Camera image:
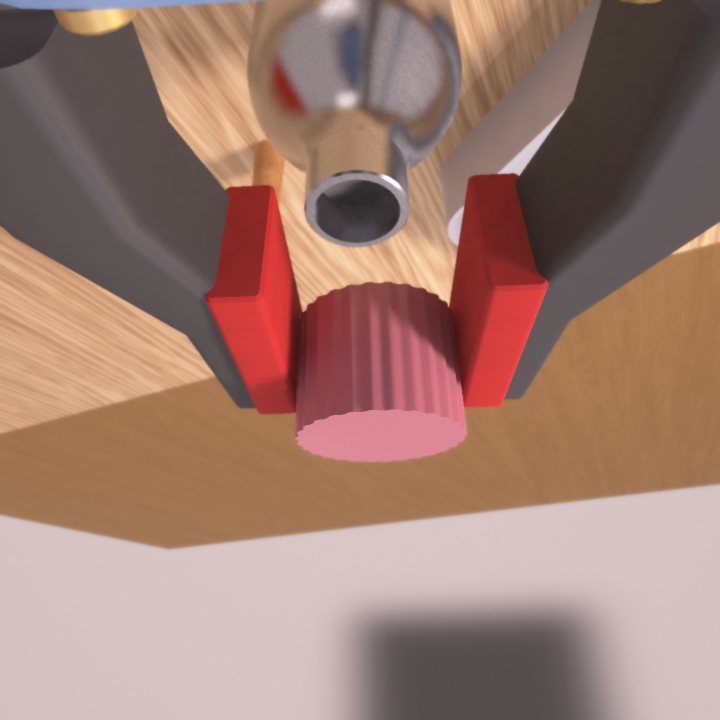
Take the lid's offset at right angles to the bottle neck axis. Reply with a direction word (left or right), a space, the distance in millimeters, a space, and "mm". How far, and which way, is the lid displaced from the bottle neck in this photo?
right 3 mm
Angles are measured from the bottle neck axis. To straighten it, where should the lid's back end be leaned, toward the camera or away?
It should be leaned toward the camera.
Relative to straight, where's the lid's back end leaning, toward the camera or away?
It's leaning away from the camera.
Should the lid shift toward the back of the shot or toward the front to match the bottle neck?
Toward the back
